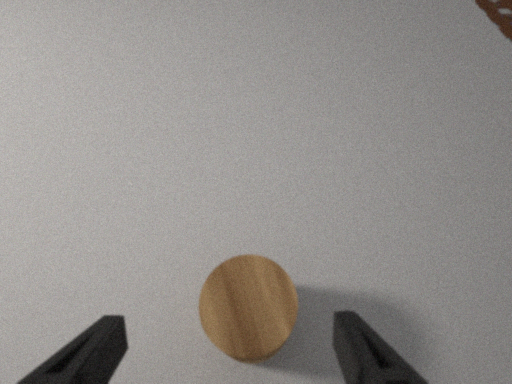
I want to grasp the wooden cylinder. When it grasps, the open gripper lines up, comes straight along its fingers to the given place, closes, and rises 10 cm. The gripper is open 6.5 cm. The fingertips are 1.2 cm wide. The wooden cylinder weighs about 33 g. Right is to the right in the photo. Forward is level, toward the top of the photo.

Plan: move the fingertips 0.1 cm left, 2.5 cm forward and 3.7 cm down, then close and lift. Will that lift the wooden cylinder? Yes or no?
Yes

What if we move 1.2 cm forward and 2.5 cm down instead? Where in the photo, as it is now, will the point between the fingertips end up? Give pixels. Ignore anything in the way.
(236, 307)

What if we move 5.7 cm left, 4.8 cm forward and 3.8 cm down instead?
(129, 238)
